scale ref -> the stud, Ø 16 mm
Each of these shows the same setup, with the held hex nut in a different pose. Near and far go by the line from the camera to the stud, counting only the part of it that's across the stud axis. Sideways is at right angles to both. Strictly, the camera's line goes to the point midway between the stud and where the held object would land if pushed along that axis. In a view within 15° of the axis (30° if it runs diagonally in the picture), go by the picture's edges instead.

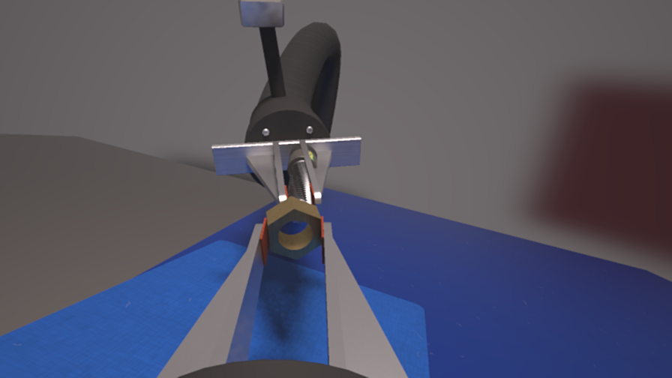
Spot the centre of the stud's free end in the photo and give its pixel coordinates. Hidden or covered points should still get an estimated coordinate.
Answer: [298, 211]
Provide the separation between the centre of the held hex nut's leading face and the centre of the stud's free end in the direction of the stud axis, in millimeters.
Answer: 10.8 mm

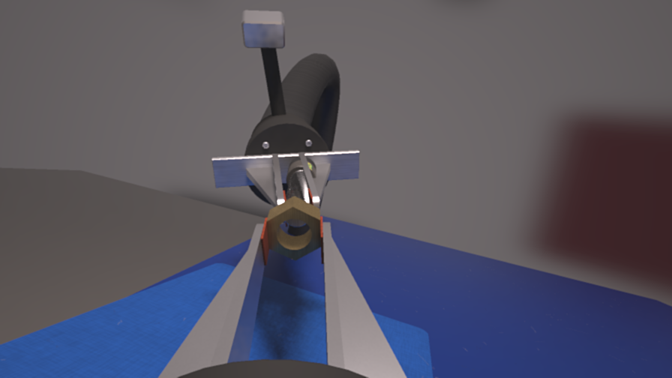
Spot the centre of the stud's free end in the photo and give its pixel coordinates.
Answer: [296, 214]
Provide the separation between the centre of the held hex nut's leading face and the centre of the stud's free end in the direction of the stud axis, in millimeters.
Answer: 9.1 mm

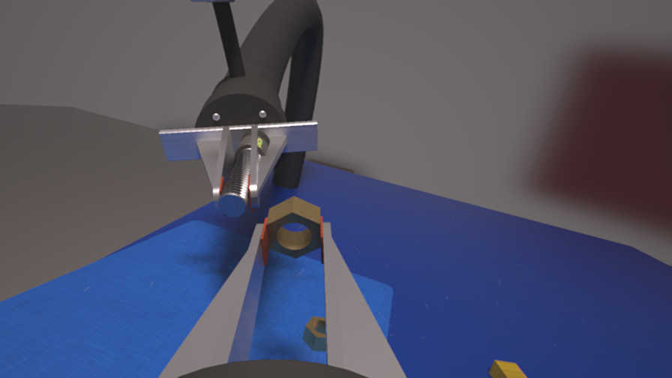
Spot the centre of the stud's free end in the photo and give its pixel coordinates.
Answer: [232, 205]
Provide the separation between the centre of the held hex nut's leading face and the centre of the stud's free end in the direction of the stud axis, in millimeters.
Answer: 9.8 mm

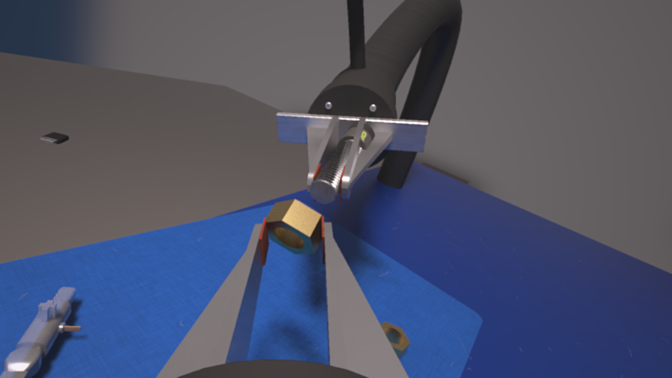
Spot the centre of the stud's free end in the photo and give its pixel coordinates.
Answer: [322, 192]
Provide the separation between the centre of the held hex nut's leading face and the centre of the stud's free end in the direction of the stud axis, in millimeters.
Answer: 19.0 mm

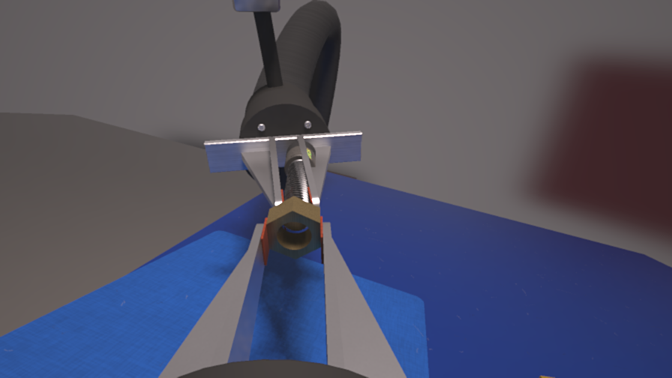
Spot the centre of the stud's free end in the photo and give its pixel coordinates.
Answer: [295, 219]
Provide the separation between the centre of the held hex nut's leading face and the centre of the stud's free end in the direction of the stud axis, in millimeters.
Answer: 0.1 mm

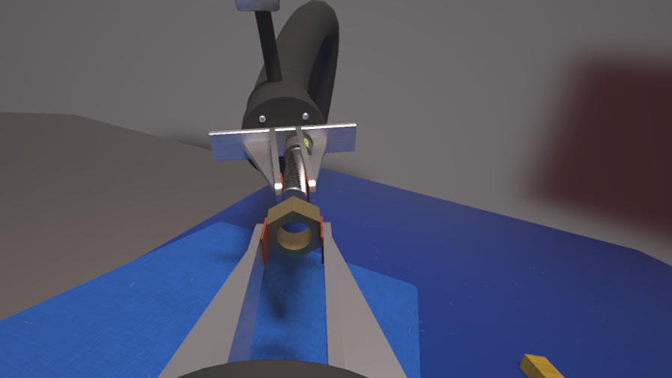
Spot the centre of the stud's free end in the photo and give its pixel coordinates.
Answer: [293, 199]
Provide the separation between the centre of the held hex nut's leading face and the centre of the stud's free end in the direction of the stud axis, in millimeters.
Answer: 20.3 mm

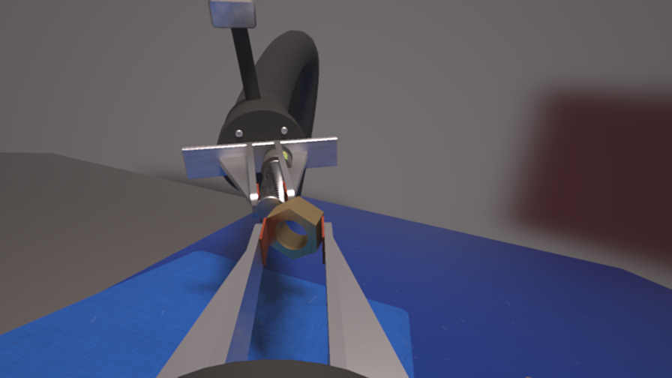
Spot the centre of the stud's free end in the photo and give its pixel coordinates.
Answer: [270, 210]
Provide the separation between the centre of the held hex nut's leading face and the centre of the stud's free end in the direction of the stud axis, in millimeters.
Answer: 6.4 mm

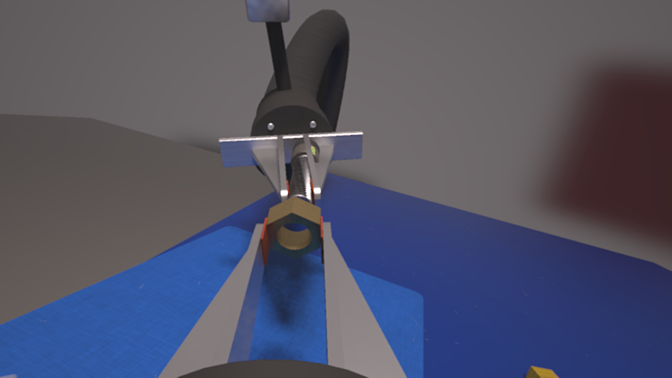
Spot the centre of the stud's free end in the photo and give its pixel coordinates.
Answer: [298, 206]
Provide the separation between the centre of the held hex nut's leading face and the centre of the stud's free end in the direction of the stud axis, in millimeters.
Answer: 21.9 mm
